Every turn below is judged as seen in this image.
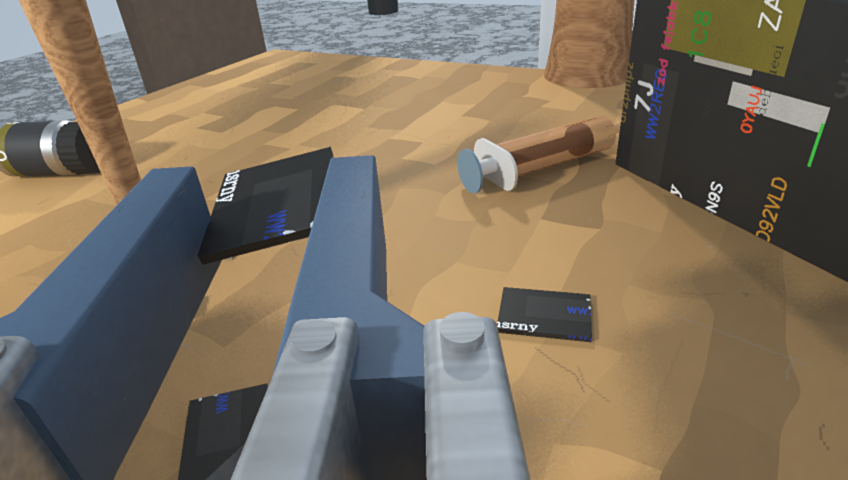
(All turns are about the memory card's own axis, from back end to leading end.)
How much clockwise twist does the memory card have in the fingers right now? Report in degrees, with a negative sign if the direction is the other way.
-9
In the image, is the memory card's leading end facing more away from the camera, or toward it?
Away
